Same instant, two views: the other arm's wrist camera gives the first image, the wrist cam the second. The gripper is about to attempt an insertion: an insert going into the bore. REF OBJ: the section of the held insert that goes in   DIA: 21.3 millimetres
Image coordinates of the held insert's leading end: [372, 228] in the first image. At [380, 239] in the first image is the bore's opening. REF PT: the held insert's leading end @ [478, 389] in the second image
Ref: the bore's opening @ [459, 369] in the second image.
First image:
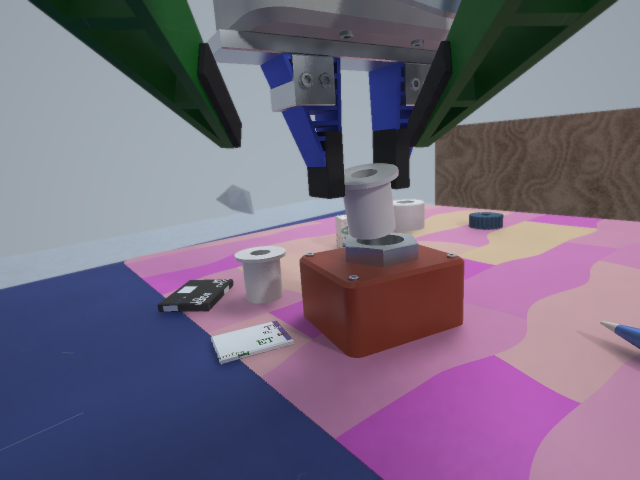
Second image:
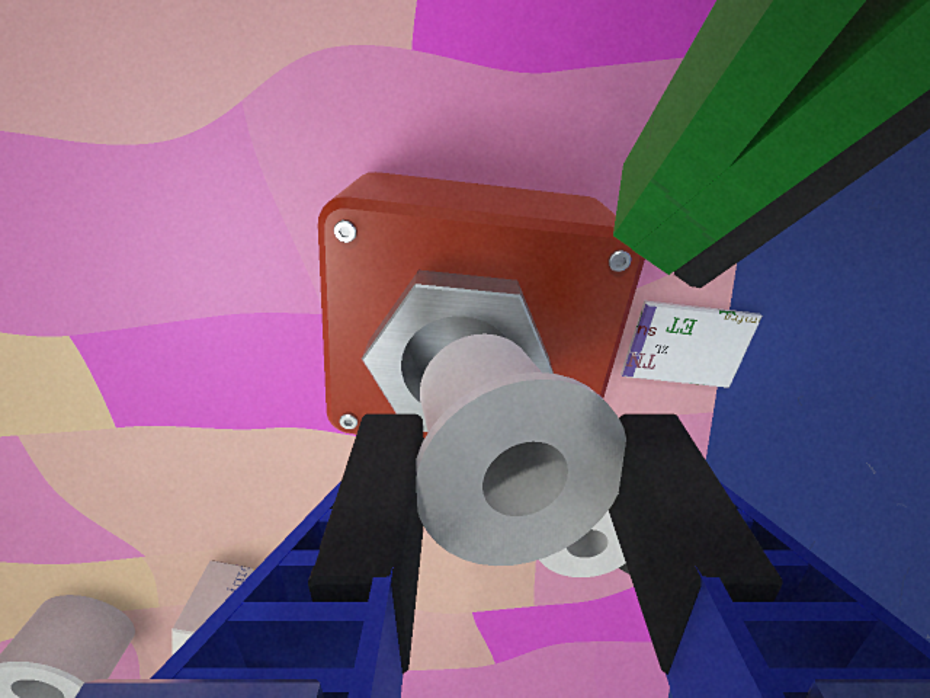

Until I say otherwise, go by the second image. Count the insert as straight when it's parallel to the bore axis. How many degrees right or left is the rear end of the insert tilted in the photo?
12° right.
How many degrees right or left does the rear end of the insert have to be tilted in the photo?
12° left.
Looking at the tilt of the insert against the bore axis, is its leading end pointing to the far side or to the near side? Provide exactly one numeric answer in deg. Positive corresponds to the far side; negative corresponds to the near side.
7
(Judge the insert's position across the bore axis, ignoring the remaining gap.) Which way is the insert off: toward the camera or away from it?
Away from the camera, 1 mm.
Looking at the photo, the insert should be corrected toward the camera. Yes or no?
Yes
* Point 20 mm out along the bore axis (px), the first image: [378, 196]
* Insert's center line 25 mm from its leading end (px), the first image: [364, 176]
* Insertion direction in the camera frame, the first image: [0.07, 0.97, 0.23]
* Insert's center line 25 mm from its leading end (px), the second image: [522, 473]
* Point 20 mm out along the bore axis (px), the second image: [456, 436]
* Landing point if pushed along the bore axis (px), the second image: [478, 373]
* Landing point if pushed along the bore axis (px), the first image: [372, 240]
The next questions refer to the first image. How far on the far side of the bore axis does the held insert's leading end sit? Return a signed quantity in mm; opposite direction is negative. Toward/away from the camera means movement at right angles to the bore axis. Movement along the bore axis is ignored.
-2
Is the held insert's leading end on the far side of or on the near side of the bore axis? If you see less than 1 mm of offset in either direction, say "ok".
Near side
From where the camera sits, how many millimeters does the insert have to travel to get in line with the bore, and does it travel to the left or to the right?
3 mm, to the right
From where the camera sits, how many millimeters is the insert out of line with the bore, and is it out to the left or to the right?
3 mm, to the left
